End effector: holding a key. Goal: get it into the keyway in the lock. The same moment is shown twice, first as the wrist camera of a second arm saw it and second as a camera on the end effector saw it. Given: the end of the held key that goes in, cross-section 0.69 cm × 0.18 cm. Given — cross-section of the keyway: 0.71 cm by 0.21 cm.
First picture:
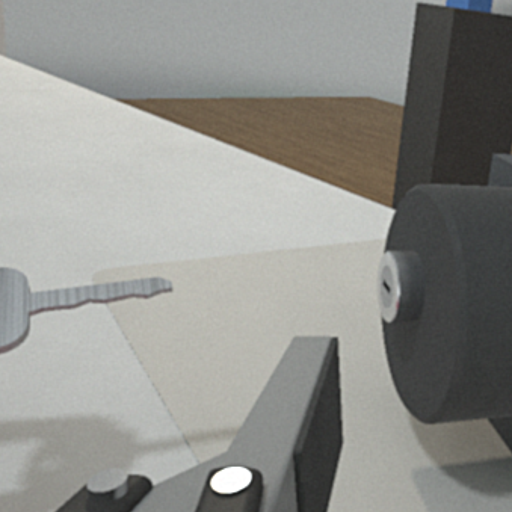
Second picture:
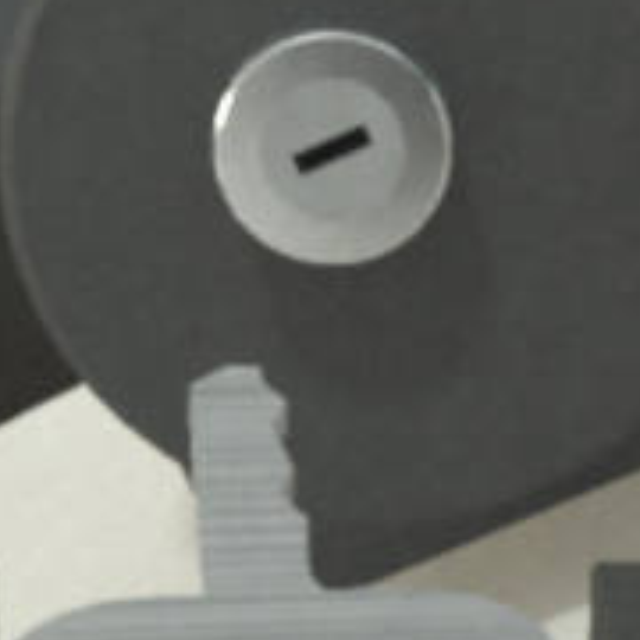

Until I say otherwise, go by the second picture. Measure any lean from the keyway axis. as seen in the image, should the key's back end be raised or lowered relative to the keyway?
it should be raised.
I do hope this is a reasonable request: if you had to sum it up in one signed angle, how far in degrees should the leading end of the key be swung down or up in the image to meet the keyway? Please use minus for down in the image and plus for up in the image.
-3°
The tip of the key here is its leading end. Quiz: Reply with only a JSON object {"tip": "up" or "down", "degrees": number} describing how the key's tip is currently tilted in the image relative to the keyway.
{"tip": "up", "degrees": 3}
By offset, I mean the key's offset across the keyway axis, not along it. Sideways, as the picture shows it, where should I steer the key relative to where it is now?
Further right
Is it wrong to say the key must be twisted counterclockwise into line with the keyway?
No
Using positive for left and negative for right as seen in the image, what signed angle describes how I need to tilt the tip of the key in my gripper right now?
-7°
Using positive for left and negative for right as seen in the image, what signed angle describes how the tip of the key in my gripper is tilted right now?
7°
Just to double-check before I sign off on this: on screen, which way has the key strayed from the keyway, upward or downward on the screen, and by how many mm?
Downward, 2.5 mm
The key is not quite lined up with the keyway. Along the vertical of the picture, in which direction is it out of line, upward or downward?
Downward
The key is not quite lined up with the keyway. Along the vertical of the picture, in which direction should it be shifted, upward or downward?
Upward
